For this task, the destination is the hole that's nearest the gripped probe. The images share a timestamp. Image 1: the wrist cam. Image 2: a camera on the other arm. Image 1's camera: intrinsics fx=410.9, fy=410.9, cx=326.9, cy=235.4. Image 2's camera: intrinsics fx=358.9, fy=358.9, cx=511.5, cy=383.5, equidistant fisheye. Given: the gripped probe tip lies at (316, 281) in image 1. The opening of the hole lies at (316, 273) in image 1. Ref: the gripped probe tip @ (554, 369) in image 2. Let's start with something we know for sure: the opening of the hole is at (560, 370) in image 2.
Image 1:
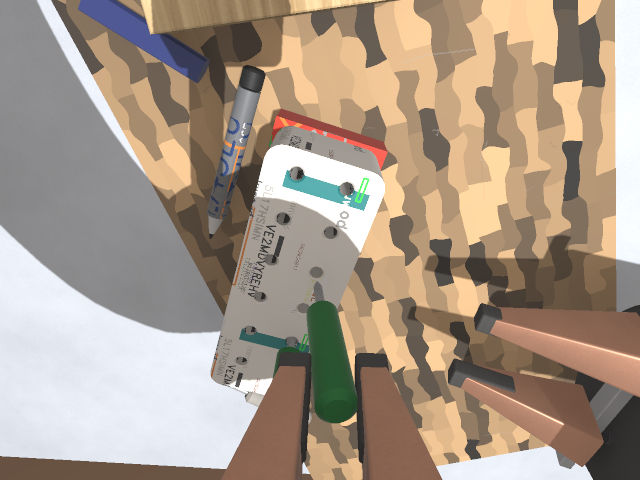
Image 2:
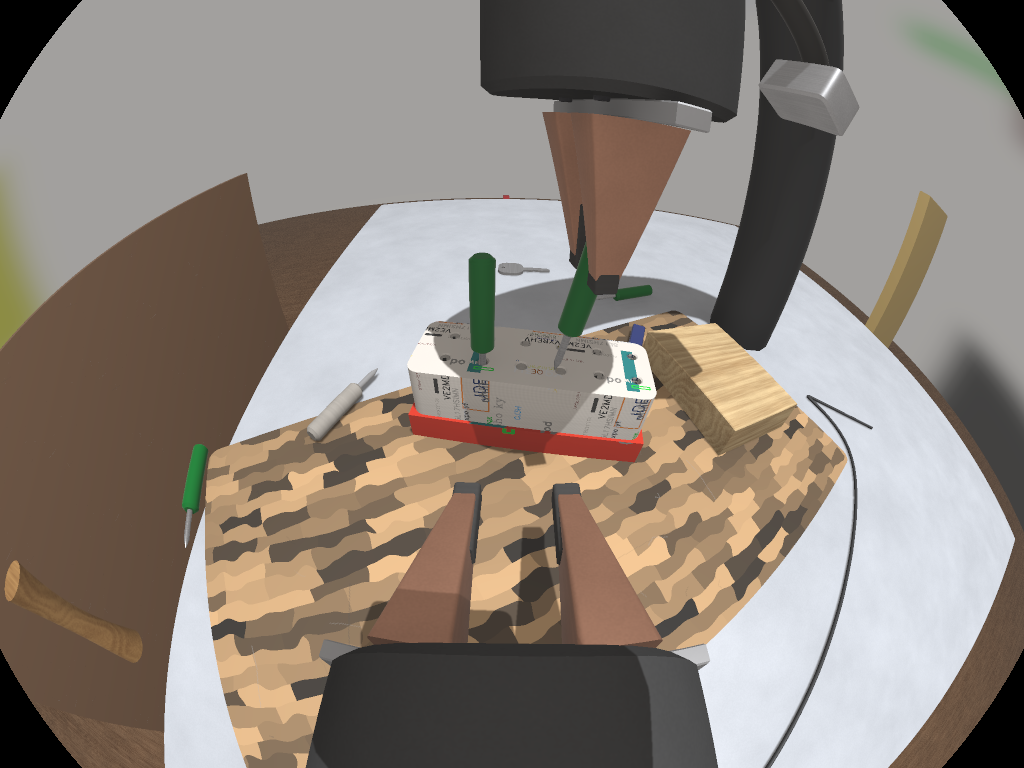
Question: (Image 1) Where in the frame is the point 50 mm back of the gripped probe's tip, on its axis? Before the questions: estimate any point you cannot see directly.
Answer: (328, 353)
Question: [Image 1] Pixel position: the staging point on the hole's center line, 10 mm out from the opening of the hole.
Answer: (315, 286)
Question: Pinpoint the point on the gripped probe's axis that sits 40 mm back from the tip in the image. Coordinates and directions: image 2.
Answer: (578, 305)
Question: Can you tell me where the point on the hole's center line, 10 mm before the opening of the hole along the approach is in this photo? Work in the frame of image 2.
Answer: (563, 354)
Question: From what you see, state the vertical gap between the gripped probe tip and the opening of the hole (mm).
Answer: 1.1 mm
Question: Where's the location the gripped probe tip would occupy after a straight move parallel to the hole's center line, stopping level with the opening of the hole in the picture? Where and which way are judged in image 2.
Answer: (554, 371)
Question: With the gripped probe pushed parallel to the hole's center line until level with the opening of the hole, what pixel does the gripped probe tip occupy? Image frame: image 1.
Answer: (317, 280)
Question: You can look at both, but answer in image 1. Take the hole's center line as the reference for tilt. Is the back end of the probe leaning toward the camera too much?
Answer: Yes
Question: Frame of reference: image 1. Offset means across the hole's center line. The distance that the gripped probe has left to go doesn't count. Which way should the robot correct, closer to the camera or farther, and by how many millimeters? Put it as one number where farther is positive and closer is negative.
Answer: -3.4 mm
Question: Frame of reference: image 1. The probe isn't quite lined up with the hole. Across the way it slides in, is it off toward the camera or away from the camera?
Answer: away
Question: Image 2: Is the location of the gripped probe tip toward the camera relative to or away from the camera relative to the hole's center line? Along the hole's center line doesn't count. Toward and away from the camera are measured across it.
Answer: toward
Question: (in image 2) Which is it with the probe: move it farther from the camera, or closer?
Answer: Move it farther from the camera, 1.5 mm.
